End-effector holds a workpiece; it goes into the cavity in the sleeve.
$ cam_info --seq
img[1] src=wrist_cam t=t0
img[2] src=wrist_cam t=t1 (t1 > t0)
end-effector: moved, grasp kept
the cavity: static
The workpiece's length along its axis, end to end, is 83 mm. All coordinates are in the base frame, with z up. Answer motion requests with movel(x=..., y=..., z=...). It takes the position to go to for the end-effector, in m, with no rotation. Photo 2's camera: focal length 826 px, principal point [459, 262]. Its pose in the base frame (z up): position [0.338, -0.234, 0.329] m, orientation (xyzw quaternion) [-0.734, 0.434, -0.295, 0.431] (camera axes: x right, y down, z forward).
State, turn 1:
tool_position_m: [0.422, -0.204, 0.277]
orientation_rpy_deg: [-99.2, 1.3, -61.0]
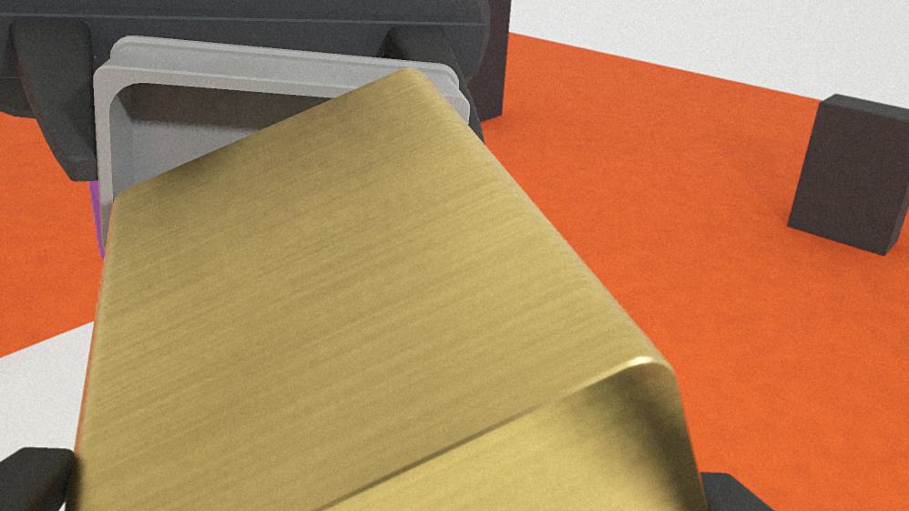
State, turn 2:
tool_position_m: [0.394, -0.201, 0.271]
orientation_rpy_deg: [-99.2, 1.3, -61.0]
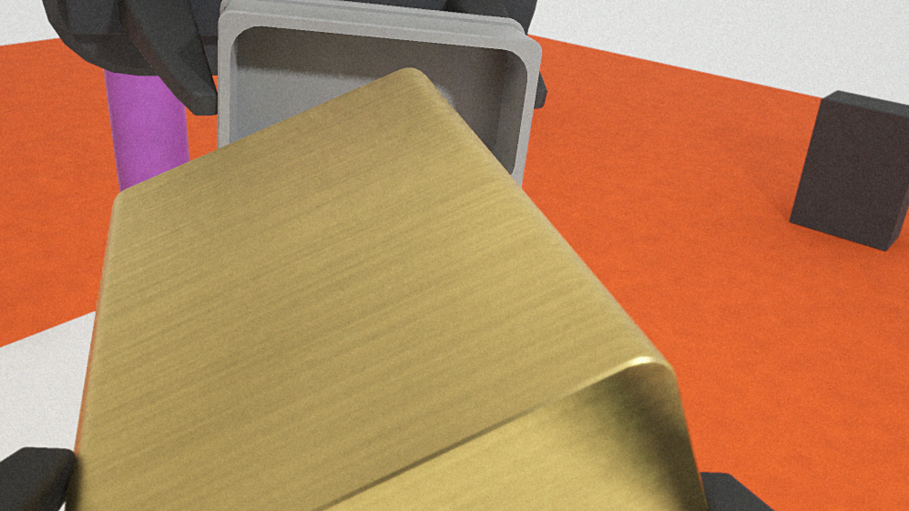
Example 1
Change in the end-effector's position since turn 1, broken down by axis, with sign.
[-0.028, 0.003, -0.006]
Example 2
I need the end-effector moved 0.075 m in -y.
movel(x=0.394, y=-0.276, z=0.271)
